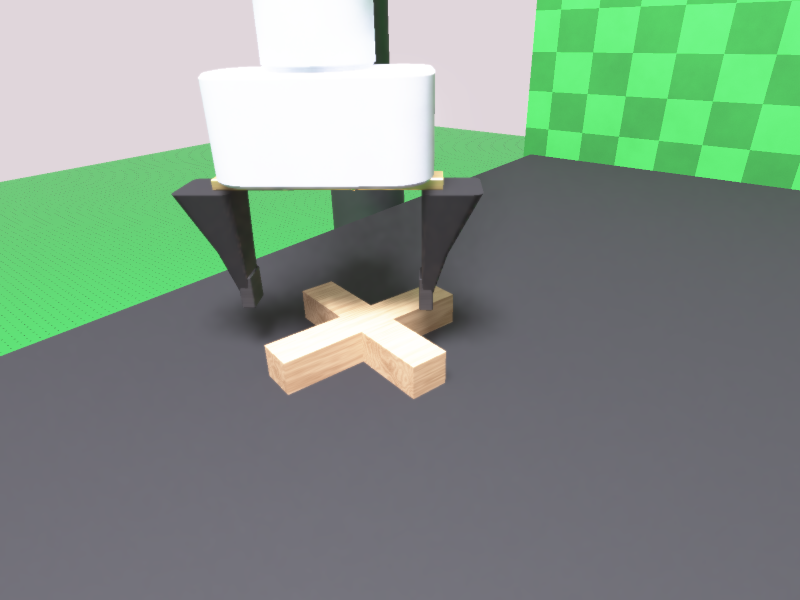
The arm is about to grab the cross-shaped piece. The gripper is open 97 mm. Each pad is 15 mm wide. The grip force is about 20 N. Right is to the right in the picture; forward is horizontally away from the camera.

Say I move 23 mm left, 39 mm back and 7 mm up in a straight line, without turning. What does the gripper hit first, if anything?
Nothing
